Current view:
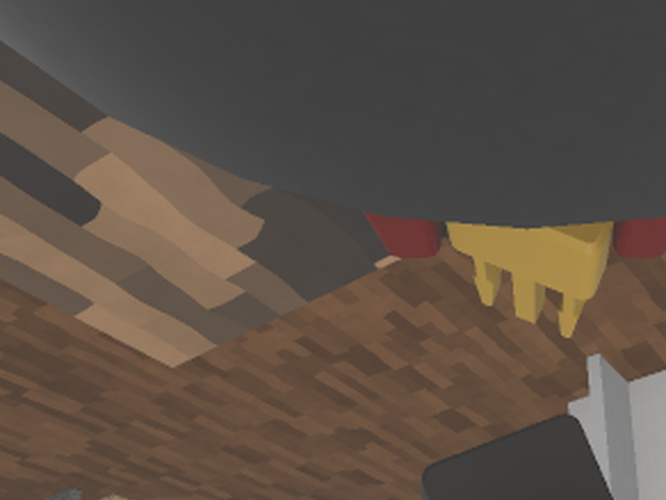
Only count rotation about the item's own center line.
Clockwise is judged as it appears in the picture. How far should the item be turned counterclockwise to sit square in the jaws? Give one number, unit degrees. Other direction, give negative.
22

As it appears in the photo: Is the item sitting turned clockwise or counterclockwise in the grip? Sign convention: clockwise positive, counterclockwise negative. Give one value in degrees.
22

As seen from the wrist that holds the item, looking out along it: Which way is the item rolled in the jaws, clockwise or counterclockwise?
clockwise
